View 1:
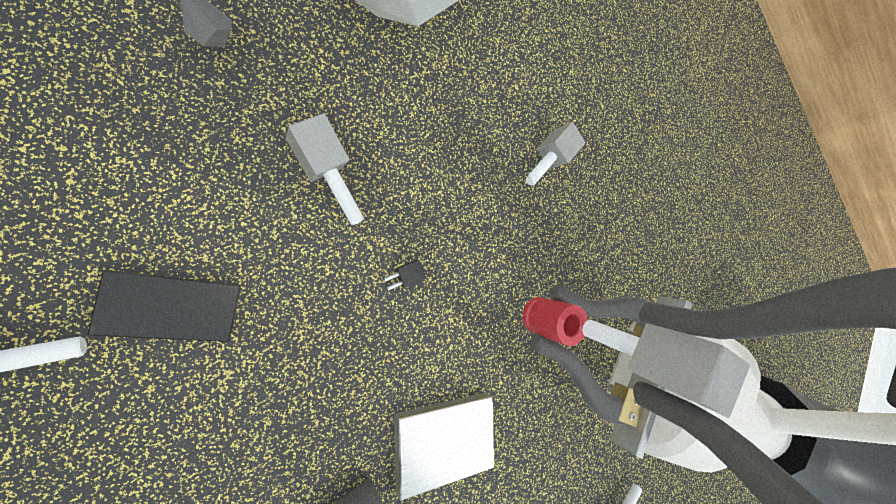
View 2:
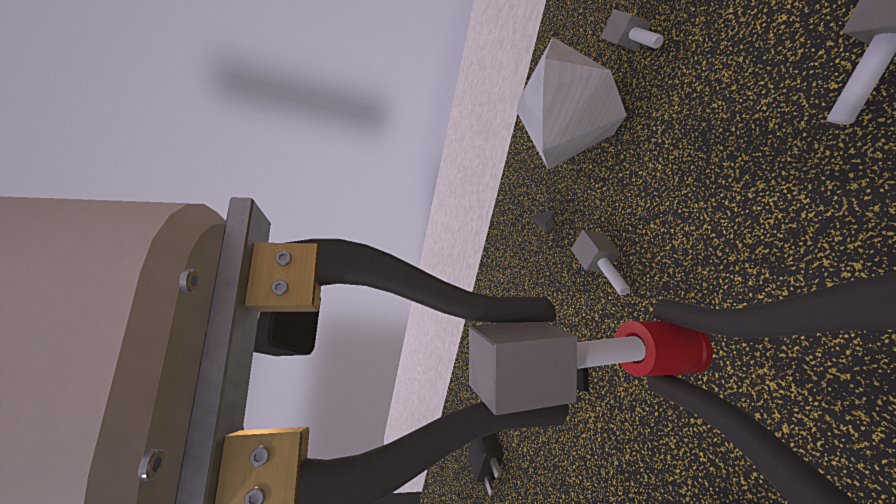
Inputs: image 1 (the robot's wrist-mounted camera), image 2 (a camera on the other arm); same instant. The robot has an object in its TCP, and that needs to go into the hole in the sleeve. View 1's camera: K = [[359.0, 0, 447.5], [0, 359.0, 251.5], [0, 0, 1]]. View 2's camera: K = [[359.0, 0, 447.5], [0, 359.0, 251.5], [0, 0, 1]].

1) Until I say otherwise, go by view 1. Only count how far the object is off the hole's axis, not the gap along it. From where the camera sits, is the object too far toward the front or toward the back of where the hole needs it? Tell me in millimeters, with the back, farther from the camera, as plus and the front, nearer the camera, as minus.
+5.2 mm
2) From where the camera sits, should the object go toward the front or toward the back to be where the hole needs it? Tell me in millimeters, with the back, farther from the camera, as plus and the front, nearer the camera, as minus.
-5.2 mm
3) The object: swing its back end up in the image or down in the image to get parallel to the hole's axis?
Up
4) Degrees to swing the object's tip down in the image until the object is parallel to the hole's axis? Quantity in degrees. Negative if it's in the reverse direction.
4
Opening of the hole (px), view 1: x=572, y=325
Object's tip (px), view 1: x=587, y=327
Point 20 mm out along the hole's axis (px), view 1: x=613, y=338
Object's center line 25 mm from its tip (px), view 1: x=642, y=349
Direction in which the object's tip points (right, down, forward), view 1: [-0.42, -0.12, 0.90]
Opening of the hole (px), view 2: x=633, y=348
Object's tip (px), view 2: x=637, y=348
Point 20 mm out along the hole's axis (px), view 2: x=579, y=349
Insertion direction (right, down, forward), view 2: [0.96, 0.06, 0.27]
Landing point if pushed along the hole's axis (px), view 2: x=646, y=347
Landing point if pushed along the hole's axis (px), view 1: x=581, y=326
